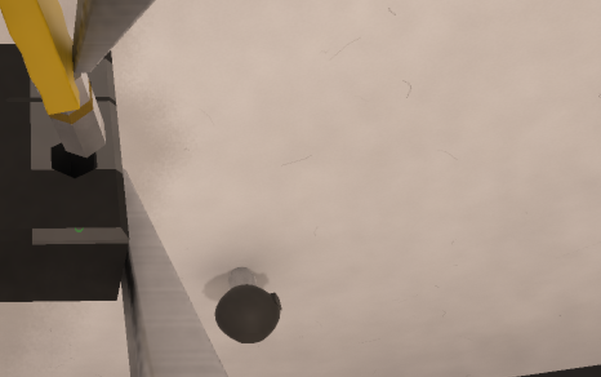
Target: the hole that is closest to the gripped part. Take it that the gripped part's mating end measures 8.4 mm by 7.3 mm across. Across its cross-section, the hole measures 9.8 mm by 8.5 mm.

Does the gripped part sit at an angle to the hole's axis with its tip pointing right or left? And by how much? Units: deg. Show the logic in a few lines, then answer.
Tip at (85, 138)
30 mm back along its center line: (42, 33)
If it were straight, that would be at (97, 3)
The difference has a component of 52.3 px left
At about 6.97 px/mm, that's 52.3 / 6.97 = 7.5 mm
Its tail end leans asin(7.5 / 30) = 14° that way, so its tip points right
Final answer: right, 14 degrees
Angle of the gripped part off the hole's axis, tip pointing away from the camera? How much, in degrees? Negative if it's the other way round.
10
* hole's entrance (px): (73, 157)
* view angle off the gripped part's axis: 33 degrees
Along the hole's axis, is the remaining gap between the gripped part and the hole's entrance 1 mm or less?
no
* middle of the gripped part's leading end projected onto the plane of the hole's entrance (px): (83, 158)
